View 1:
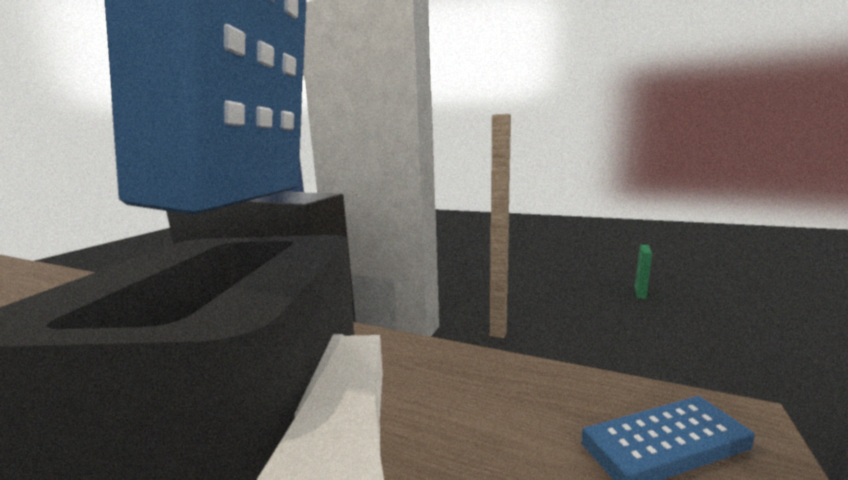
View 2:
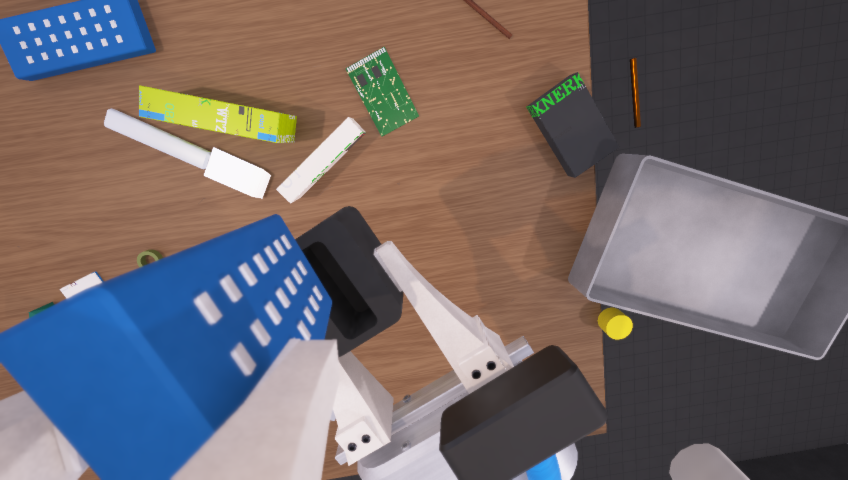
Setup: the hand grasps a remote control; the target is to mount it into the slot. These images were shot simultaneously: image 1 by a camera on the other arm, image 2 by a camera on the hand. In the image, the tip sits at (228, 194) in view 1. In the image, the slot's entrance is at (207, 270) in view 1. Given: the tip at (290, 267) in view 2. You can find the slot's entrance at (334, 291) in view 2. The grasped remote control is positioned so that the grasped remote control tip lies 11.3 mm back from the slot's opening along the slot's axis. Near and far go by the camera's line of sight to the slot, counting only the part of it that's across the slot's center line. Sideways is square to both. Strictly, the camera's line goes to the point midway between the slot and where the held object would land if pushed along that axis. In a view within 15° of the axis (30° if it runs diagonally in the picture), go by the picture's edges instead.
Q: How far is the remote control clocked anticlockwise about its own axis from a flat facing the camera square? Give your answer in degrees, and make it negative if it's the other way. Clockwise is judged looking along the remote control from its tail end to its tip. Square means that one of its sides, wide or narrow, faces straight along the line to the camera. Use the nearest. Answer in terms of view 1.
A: -32

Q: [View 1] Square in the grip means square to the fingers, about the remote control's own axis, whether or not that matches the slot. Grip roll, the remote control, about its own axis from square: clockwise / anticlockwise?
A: Anticlockwise

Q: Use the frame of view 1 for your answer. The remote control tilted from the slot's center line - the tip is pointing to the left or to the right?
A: Left

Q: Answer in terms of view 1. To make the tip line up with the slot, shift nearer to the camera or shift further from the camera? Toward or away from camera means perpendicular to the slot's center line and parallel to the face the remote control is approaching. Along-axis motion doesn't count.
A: Nearer

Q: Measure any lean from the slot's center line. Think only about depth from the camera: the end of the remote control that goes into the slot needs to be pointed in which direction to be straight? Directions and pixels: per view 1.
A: Toward the camera

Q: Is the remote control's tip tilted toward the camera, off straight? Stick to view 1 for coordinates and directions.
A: No.

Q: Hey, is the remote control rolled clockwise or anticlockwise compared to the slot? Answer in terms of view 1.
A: Clockwise

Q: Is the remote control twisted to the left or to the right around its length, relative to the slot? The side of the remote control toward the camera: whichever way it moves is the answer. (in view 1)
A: Left
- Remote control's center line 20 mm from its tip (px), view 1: (228, 97)
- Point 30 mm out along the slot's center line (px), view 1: (177, 88)
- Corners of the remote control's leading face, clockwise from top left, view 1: (121, 204), (250, 181), (296, 188), (193, 215)
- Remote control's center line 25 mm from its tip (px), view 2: (277, 284)
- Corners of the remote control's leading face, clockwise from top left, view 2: (247, 231), (277, 215), (331, 302), (302, 318)
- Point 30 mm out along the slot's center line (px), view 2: (317, 320)
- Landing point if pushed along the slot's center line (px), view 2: (299, 260)
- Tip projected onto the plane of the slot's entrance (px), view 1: (236, 245)
